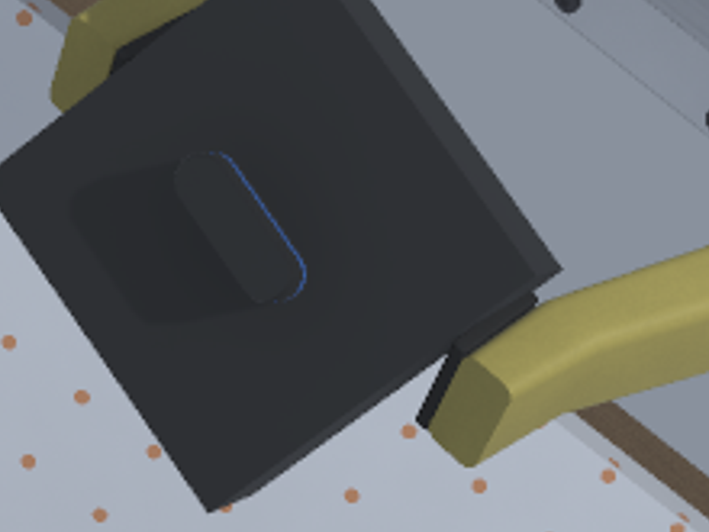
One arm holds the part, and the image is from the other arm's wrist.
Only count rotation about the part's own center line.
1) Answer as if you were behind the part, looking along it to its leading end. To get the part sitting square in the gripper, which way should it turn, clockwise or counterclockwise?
Clockwise
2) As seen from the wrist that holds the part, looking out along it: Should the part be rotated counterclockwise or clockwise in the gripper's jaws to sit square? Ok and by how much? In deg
16° clockwise
